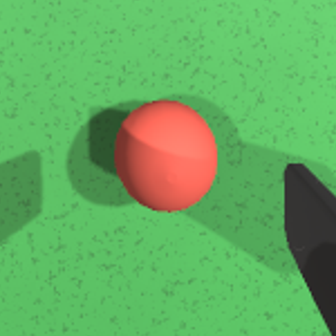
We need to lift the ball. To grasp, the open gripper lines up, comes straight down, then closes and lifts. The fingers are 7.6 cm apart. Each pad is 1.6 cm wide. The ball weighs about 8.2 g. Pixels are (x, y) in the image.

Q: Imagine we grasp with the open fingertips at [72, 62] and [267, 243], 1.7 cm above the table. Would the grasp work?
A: Yes
